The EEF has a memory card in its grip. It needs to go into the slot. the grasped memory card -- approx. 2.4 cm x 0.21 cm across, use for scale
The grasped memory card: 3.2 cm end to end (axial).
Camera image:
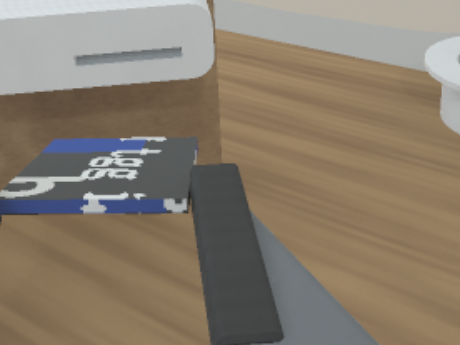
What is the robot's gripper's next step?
Swing the memory card's back end 8 degrees right and 17 degrees away from the camera, pivoting on its leading end. Turn it 2 degrees counterclockwise, as seen from its back end. Shift the memory card 2.9 mm away from the camera. Then push it straight in.
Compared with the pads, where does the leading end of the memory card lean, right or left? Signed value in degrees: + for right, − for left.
7
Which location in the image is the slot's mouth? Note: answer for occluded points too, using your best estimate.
(128, 56)
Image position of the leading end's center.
(126, 143)
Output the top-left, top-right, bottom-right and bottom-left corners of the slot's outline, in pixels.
(74, 56), (181, 47), (182, 57), (75, 66)
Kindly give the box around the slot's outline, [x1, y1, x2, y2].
[74, 47, 182, 66]
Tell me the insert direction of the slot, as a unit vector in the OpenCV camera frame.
[-0.06, -0.34, 0.94]
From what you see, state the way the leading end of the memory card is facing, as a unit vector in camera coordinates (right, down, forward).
[0.07, -0.04, 1.00]
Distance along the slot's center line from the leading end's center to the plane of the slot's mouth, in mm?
43.2 mm
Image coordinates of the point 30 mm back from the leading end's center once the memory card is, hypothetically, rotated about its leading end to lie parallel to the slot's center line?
(123, 266)
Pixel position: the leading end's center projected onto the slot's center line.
(126, 159)
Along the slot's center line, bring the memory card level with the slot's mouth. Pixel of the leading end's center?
(128, 44)
